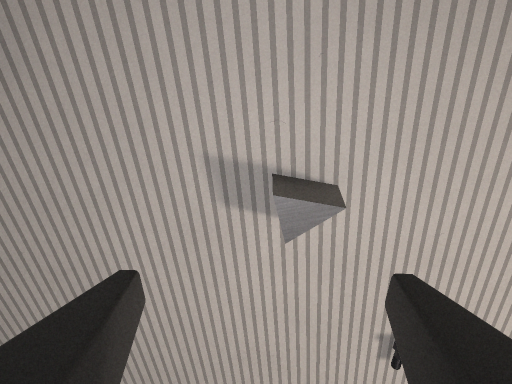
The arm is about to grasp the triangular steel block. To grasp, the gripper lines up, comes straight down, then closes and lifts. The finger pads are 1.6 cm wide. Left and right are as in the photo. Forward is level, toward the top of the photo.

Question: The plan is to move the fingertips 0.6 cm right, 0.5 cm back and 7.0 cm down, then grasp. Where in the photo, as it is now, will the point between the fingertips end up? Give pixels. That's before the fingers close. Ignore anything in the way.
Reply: [275, 197]

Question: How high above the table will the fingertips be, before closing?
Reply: 3.0 cm

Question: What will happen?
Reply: The fingers miss it, and close on air.
